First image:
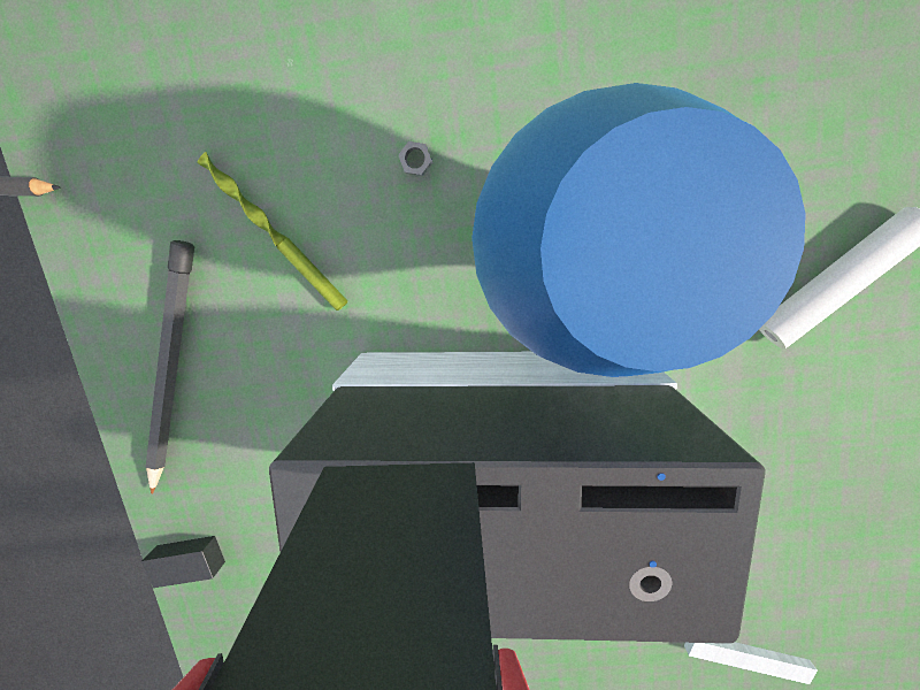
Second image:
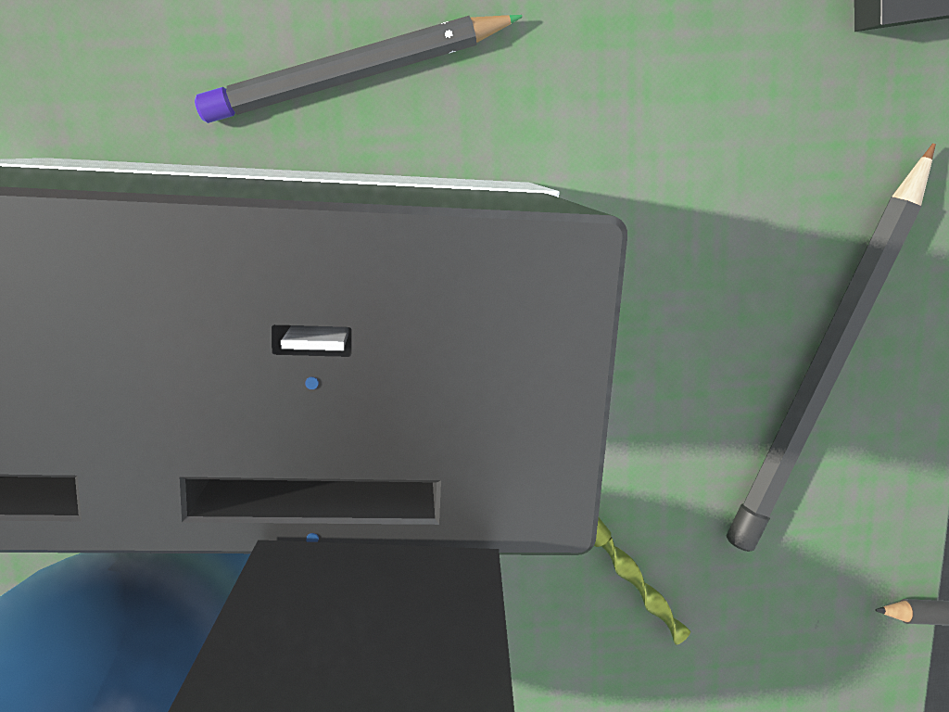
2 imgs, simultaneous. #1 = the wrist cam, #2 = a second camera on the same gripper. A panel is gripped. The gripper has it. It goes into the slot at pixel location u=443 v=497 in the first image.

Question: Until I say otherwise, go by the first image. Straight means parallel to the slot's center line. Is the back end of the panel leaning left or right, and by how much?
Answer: Right, 4°

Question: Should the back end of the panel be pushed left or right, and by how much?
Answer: Left, 4°

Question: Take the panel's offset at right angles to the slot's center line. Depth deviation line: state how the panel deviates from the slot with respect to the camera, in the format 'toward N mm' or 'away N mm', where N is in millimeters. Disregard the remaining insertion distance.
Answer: toward 6.1 mm

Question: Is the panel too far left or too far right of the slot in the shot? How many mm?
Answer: Left, 13.0 mm
